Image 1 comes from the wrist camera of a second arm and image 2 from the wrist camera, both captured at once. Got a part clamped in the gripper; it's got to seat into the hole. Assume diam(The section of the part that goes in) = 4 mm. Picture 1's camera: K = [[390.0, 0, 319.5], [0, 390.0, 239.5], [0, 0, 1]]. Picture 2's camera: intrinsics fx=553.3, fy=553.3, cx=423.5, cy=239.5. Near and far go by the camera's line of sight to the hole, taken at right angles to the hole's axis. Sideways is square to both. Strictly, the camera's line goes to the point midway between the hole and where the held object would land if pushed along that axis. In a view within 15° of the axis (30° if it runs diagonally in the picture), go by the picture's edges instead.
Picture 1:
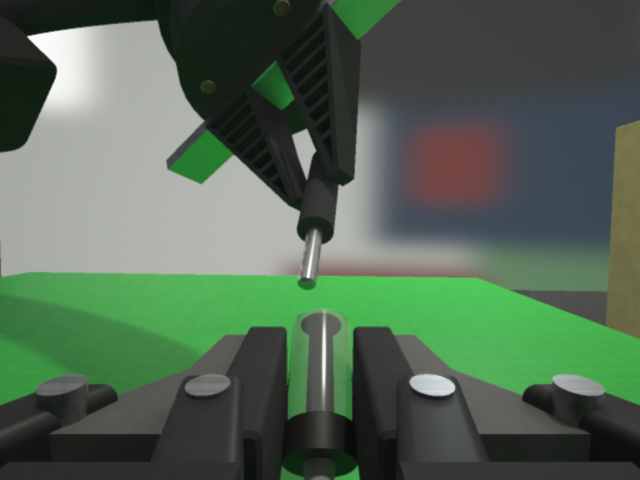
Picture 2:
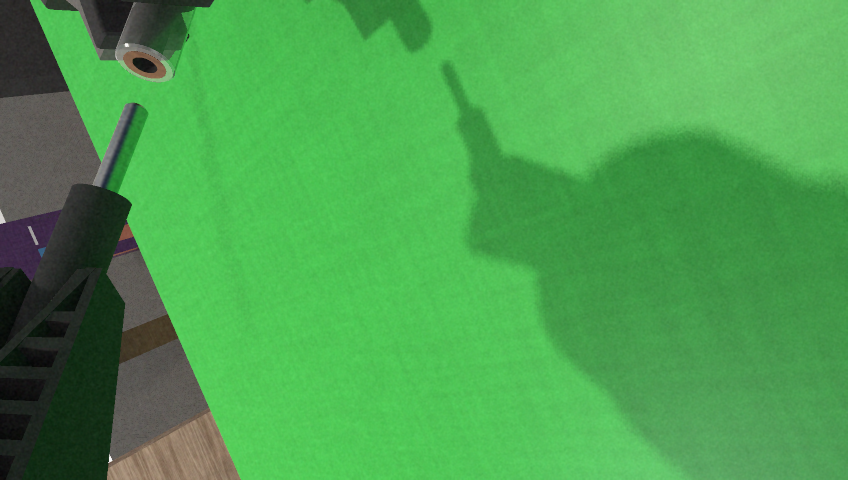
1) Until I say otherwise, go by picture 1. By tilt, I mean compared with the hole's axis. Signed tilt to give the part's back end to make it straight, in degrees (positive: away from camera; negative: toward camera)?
+2°
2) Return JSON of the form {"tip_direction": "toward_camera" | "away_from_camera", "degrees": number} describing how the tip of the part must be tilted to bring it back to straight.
{"tip_direction": "toward_camera", "degrees": 2}
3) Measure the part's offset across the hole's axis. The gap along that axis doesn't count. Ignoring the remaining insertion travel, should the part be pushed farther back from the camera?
No.
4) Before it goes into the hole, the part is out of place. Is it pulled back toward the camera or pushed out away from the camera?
Pushed out
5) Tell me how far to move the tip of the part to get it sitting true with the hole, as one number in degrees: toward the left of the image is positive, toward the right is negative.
-4°
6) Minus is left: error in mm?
-3.2 mm
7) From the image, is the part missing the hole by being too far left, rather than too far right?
Yes
